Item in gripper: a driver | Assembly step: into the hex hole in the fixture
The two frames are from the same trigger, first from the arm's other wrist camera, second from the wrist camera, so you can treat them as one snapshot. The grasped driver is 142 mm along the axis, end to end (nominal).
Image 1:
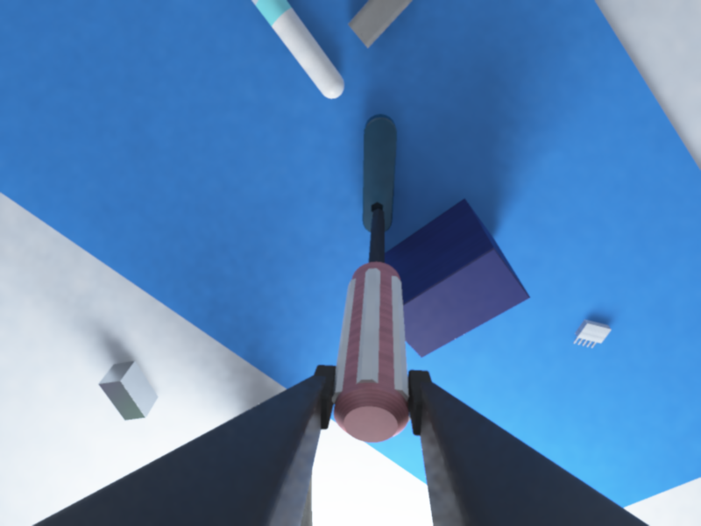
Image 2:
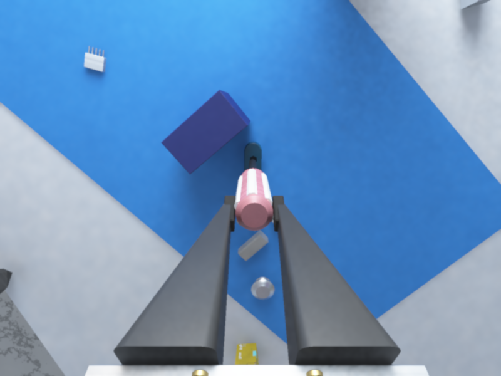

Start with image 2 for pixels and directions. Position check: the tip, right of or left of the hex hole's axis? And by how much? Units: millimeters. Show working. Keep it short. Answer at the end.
Tip at (252, 162), hex hole at (253, 159)
Gap along the axis ≈ 10.8 mm
Pushed straight in, it lands at (252, 160)
Its miss has a component of 0.5 px left
Scale that way ≈ 0.97 px/mm
Offset = 0.5 / 0.97 = 0.5 mm
=> 0.5 mm left
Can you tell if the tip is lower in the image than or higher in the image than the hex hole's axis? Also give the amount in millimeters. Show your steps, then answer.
Tip at (252, 162), hex hole at (253, 159)
Gap along the axis ≈ 10.8 mm
Pushed straight in, it lands at (252, 160)
Its miss has a component of 0.7 px down in the image
Scale that way ≈ 0.96 px/mm
Offset = 0.7 / 0.96 = 0.7 mm
=> 0.7 mm lower
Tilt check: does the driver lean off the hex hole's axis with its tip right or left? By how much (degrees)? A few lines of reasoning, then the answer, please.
Tip at (252, 162)
50 mm back along its center line: (252, 174)
If it were straight, that would be at (250, 174)
The difference has a component of 2.0 px right
At about 1.21 px/mm, that's 2.0 / 1.21 = 1.7 mm
Its rear end leans asin(1.7 / 50) = 2° that way, so its tip points left
=> 2° left
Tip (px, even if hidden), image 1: (378, 214)
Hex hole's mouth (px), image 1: (377, 208)
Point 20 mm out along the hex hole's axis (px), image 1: (377, 221)
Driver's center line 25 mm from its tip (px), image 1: (377, 232)
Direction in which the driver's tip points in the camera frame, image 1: [0.07, -0.49, 0.87]
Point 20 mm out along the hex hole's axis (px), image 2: (252, 163)
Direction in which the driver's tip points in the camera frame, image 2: [0.00, -0.28, 0.96]
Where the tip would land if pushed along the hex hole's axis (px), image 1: (378, 207)
